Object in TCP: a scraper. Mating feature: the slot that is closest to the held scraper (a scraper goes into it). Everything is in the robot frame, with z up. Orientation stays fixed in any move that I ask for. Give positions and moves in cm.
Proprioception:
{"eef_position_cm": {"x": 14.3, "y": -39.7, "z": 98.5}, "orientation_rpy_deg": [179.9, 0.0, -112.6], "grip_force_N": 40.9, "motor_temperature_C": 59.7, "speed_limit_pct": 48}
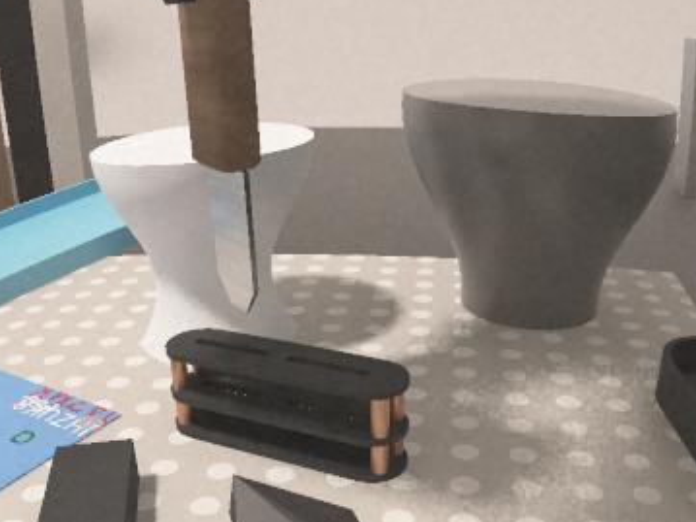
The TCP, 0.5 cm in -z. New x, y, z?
{"x": 14.3, "y": -39.7, "z": 98.0}
